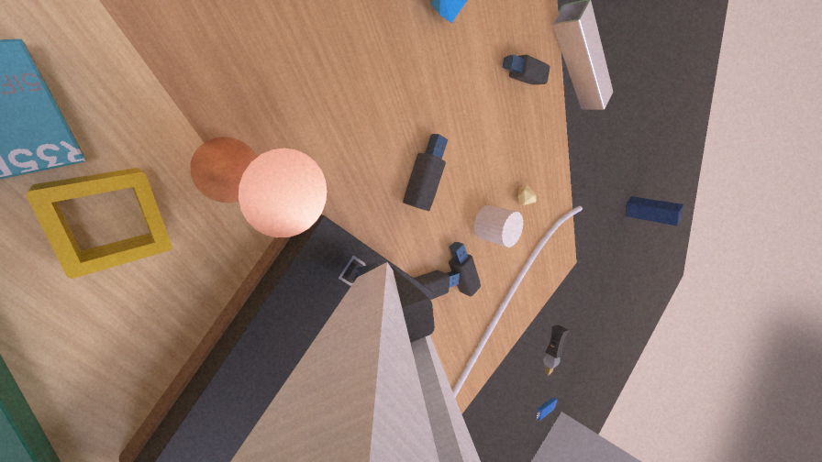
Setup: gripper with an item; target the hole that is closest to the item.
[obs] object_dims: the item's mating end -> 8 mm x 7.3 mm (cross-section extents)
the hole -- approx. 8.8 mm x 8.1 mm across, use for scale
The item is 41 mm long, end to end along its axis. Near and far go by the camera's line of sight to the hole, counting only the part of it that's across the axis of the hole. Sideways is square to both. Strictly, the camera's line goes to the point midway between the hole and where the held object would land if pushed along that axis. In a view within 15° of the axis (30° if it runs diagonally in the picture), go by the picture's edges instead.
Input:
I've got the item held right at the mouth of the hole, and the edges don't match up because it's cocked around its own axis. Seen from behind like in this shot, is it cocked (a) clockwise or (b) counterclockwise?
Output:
a
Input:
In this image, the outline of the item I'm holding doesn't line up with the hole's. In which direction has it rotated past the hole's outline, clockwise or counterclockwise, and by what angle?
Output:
Clockwise, 42°.
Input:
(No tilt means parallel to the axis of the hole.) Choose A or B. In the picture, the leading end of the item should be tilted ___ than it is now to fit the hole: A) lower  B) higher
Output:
A
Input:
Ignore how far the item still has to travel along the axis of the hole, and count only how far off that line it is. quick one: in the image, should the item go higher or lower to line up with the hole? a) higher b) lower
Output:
b
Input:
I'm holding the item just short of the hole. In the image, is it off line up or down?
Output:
up
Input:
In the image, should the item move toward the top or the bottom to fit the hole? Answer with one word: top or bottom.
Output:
bottom
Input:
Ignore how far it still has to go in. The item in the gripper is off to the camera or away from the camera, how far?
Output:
Away from the camera, 1 mm.
